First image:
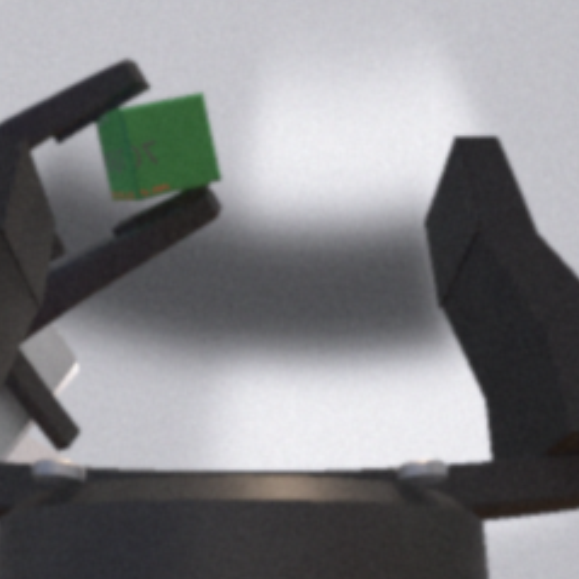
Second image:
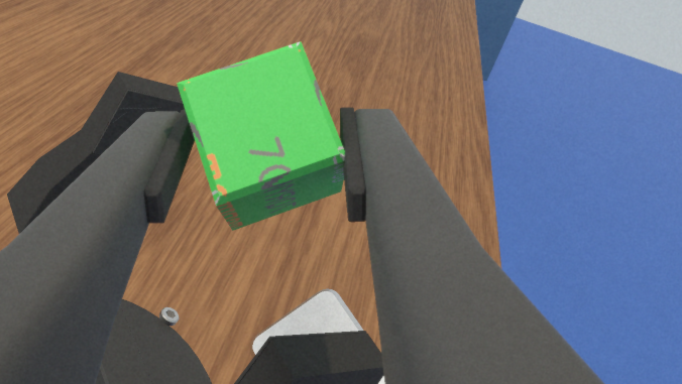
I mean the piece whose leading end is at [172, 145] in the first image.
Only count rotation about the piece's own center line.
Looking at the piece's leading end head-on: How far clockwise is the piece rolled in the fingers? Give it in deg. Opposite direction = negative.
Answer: +20

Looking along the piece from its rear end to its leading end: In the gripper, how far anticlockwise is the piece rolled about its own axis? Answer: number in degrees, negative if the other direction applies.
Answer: +20

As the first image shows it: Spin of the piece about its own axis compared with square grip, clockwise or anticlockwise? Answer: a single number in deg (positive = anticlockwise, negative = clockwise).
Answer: -20

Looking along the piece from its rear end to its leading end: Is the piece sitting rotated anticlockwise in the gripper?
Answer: yes
